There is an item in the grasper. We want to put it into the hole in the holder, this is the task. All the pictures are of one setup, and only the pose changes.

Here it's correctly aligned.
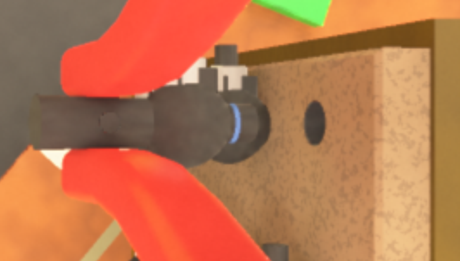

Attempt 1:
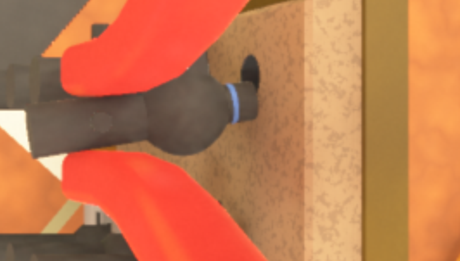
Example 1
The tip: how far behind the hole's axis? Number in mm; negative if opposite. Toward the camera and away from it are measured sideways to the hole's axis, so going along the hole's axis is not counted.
-3

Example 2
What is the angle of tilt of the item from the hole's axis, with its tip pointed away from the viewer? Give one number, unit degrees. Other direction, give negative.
-7

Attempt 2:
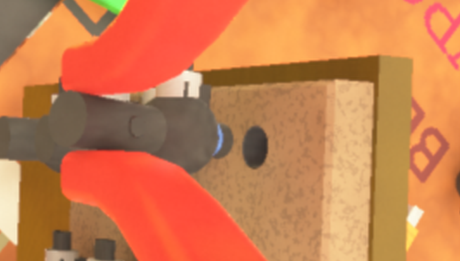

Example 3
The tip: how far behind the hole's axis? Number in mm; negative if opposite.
2

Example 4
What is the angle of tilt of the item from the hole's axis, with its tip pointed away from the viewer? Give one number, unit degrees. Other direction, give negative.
16
